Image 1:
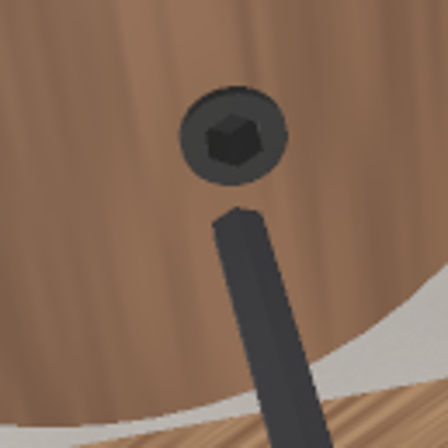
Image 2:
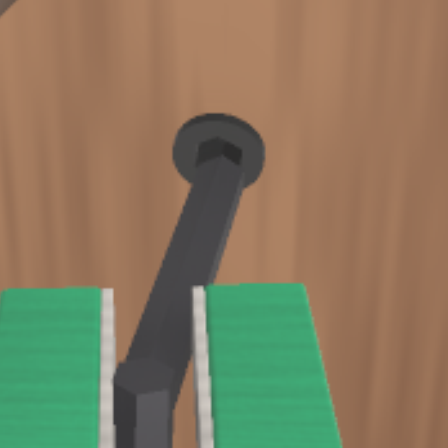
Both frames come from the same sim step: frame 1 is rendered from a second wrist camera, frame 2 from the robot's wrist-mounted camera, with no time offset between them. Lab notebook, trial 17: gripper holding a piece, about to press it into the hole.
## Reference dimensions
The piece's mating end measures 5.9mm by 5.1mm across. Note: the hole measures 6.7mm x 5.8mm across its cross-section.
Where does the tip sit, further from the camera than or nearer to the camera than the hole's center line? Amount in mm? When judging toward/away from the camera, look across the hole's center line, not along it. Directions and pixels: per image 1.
4.3 mm further
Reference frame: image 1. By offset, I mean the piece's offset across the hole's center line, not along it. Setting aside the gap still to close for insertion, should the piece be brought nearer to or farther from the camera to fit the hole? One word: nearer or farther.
nearer
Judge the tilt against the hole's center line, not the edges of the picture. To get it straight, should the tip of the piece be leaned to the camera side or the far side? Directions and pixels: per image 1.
Lean it 12° to the far side.
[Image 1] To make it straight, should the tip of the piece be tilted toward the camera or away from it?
The tip should be tilted 12° away from the camera.
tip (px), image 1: (237, 224)
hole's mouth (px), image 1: (234, 140)
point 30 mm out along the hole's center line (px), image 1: (279, 307)
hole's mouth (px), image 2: (217, 157)
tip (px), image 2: (221, 176)
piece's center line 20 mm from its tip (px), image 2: (191, 264)
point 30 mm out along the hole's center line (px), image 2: (184, 333)
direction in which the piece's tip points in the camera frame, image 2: [0.19, -0.37, 0.91]
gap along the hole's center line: 9.0 mm
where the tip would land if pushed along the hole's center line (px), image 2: (230, 129)
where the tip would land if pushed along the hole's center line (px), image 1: (225, 178)
